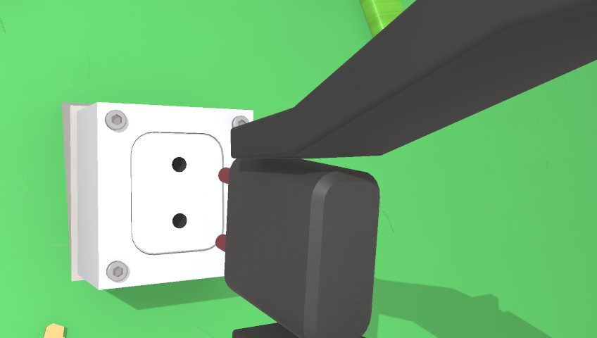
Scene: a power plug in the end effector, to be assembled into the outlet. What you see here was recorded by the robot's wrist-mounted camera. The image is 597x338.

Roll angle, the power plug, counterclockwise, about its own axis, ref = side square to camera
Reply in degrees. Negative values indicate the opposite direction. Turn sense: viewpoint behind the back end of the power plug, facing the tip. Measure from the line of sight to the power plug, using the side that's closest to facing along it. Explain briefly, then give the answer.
Across its tip, its midline runs from (221, 248) to (225, 167)
Square to the camera, that would run from (206, 246) to (240, 170)
So it's rolled about 24° counterclockwise
Answer: 24

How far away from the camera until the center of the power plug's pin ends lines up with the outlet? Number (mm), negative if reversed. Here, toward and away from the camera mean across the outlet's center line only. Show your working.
Tip at (223, 208), outlet at (179, 192)
Gap along the axis ≈ 37.7 mm
Pushed straight in, it lands at (177, 202)
Its miss has a component of 1.0 px closer to the camera
Scale that way ≈ 2.84 px/mm
Offset = 1.0 / 2.84 = 0.4 mm
Answer: 0.4

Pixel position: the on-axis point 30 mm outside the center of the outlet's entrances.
(214, 195)

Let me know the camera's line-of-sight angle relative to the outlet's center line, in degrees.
20

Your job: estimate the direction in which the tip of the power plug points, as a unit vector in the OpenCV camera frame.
[-0.52, -0.12, 0.85]

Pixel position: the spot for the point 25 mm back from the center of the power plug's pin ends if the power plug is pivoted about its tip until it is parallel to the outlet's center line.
(265, 213)

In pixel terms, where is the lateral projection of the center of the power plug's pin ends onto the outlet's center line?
(225, 196)
